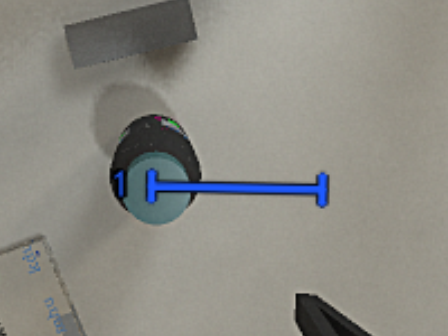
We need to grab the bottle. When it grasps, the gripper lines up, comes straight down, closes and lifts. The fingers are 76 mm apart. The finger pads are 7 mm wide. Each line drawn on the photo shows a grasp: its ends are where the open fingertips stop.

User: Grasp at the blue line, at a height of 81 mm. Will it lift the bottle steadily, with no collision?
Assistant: No
